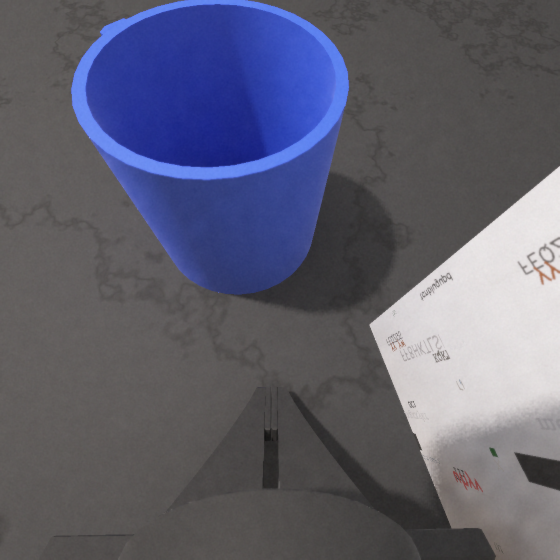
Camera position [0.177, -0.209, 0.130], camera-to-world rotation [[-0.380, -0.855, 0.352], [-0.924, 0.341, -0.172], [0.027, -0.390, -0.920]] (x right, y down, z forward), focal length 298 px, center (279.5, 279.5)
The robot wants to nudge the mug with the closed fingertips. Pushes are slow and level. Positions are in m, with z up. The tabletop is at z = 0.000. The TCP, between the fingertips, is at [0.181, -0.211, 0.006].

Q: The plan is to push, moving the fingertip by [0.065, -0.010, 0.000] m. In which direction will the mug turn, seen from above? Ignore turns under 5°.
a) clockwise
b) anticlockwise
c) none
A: c
